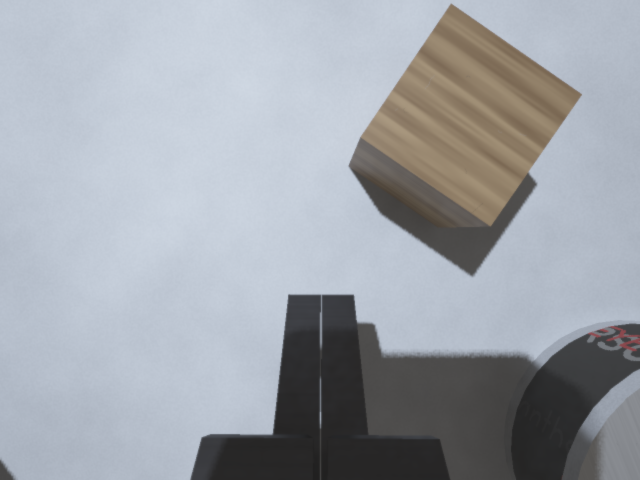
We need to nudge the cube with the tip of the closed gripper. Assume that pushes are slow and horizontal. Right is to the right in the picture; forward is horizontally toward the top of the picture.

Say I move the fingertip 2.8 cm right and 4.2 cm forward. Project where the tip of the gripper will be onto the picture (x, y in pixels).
[423, 170]

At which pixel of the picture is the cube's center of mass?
[443, 136]

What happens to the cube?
It slides along with almost no turn.
